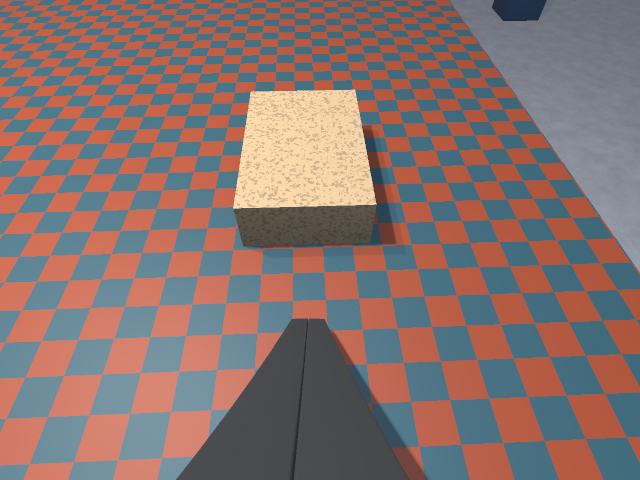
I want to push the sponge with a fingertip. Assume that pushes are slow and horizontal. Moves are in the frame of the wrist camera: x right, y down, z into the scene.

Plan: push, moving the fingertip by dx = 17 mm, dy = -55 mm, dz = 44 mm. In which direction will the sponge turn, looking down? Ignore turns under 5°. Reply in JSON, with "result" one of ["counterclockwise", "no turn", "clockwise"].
{"result": "counterclockwise"}

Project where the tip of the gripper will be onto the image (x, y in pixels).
(344, 197)

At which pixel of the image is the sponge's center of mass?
(304, 160)
